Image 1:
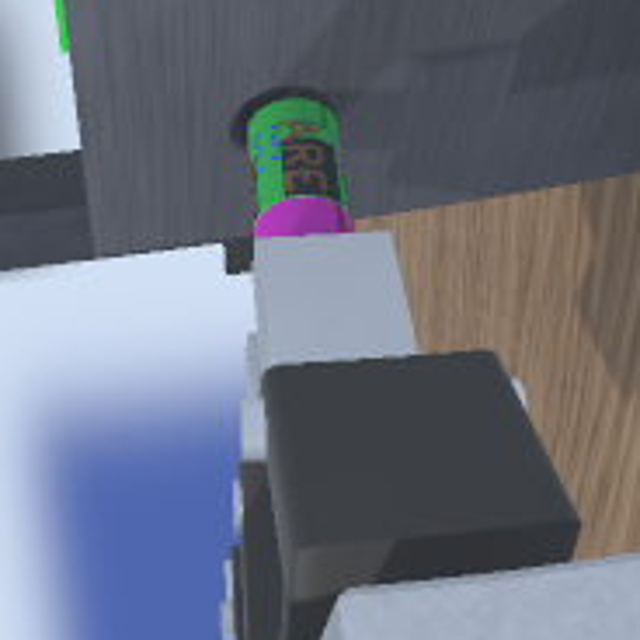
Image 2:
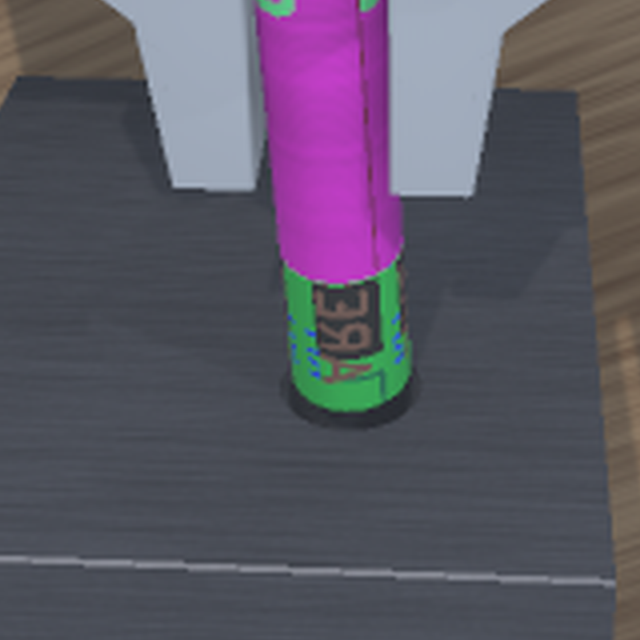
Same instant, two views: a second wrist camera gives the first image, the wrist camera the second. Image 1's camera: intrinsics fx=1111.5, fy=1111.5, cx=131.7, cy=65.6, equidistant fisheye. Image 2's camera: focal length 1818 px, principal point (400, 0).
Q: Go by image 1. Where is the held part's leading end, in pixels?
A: (292, 127)
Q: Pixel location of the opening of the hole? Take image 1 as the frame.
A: (282, 123)
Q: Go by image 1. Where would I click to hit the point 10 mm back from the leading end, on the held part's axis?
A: (299, 193)
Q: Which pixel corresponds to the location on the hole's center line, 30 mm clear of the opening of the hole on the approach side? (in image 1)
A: (344, 341)
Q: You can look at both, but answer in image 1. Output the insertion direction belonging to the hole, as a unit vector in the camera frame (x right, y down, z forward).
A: [-0.13, -0.71, 0.70]
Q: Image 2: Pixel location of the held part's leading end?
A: (351, 371)
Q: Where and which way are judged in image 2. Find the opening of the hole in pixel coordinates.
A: (350, 386)
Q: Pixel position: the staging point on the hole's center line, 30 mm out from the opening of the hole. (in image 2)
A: (347, 83)
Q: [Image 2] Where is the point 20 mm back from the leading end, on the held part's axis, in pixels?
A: (337, 194)
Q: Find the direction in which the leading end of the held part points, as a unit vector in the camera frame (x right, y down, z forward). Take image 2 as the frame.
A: [0.05, 0.84, 0.53]
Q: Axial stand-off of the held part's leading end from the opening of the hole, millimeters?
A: 1 mm
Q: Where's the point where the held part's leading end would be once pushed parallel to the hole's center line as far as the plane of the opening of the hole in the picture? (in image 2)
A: (352, 379)
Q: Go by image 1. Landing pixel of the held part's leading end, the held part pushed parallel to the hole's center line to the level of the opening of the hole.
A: (290, 122)
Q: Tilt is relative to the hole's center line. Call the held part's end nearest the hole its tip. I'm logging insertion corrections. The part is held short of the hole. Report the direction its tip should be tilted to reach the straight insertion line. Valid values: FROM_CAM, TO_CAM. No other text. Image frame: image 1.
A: TO_CAM
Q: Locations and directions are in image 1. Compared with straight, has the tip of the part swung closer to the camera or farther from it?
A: farther
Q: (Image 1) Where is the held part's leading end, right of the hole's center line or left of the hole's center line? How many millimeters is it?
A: 1 mm right
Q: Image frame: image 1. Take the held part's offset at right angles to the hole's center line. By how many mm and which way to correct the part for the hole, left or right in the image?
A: 1 mm left
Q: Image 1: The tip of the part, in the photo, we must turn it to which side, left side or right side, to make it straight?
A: left
